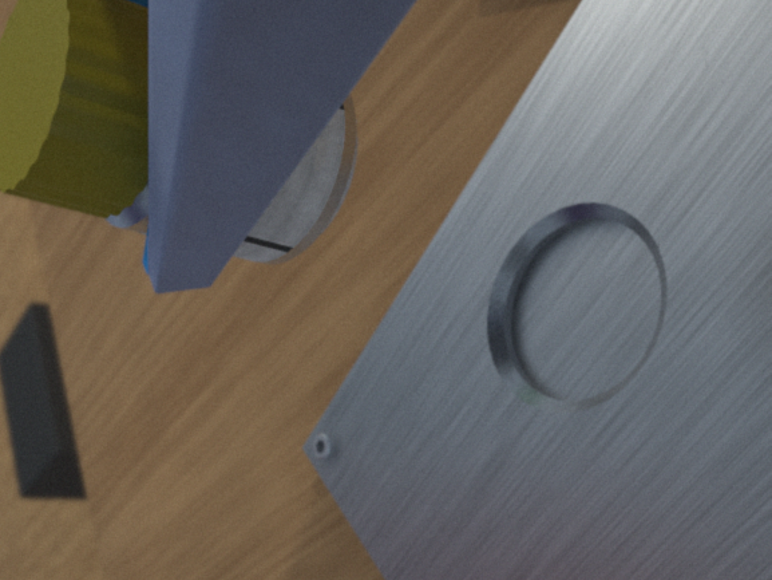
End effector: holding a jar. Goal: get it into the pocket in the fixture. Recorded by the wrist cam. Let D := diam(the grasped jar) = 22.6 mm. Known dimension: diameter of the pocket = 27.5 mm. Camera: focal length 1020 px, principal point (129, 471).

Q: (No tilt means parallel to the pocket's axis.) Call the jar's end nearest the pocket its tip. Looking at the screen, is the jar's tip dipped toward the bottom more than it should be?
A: Yes
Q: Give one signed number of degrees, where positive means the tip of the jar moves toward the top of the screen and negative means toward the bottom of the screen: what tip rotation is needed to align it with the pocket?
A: 4.0
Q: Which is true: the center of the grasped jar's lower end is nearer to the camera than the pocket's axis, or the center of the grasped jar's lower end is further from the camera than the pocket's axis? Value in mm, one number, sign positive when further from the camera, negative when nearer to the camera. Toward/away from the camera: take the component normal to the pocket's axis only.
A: -4.1
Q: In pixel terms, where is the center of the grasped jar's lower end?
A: (303, 171)
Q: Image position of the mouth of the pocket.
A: (568, 309)
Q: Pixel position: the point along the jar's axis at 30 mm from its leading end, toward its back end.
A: (76, 101)
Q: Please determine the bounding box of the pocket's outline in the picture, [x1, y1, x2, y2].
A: [497, 216, 652, 399]
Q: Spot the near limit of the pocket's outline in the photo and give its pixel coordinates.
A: (648, 326)
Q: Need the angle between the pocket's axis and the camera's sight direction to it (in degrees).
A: 39.2°
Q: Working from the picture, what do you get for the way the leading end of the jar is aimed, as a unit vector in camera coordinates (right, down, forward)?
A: [0.87, 0.10, 0.49]
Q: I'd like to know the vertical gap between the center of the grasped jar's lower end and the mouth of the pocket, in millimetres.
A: 56.5 mm
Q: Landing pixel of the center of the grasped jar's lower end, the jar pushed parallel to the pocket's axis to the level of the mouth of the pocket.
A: (613, 237)
